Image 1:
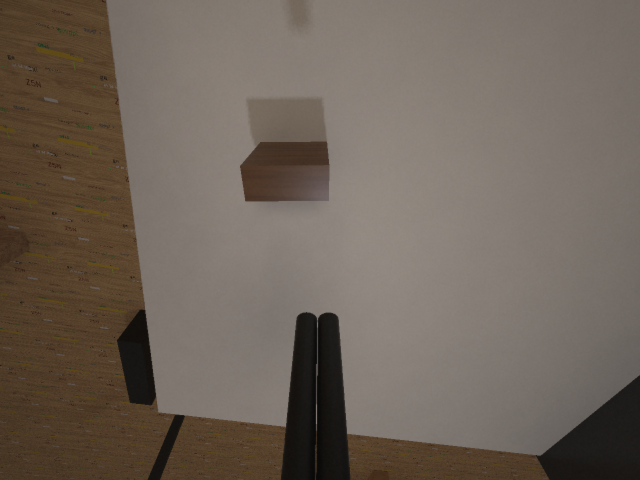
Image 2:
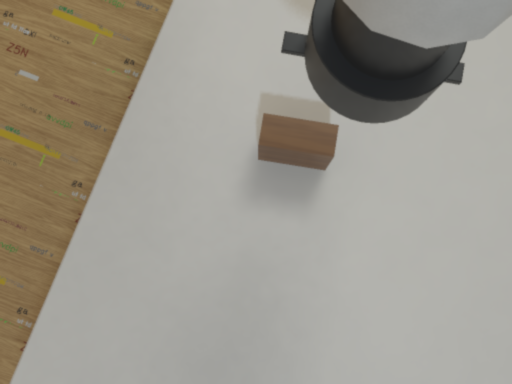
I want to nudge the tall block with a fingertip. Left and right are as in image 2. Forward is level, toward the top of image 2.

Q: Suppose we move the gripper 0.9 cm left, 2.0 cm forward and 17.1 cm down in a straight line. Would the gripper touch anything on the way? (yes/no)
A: yes
